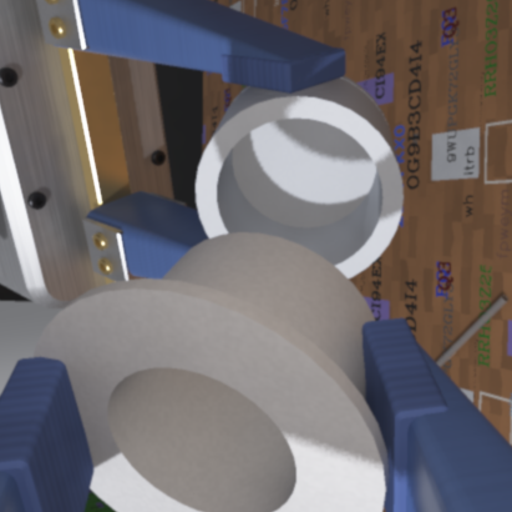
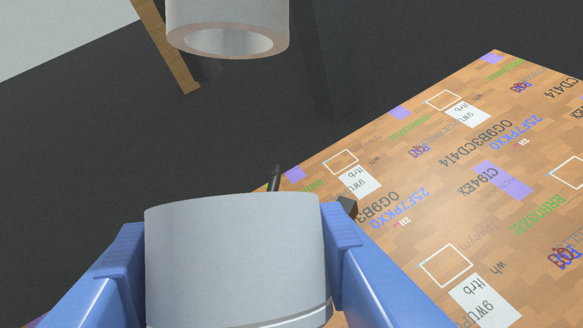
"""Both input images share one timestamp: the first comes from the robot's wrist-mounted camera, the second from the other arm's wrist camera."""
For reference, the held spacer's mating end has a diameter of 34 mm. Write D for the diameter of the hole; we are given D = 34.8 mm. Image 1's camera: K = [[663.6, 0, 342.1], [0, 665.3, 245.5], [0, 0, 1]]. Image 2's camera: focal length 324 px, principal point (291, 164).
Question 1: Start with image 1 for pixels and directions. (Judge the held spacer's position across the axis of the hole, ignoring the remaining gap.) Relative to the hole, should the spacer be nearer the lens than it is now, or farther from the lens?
Nearer
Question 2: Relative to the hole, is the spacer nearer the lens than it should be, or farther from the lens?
Farther
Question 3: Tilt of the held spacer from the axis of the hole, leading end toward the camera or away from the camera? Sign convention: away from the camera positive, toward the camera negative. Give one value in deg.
-7
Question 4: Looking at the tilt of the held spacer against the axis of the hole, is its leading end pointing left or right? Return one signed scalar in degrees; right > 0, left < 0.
16
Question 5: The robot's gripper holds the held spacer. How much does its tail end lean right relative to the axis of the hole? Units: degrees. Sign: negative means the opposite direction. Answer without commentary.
-16
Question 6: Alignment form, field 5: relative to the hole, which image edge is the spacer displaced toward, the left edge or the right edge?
Left edge
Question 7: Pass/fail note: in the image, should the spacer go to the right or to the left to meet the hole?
To the right
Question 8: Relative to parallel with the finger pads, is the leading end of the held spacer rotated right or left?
right
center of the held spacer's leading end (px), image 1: (270, 332)
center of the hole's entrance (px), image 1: (299, 199)
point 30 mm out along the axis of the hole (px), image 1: (290, 268)
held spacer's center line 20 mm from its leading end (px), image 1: (210, 430)
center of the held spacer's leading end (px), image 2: (229, 43)
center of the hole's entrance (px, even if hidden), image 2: (235, 205)
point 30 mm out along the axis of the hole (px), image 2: (227, 99)
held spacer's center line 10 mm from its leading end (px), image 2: (229, 7)
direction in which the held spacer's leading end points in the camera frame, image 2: [0.01, 1.00, 0.06]
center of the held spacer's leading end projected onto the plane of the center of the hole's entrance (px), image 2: (242, 204)
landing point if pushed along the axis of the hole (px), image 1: (289, 208)
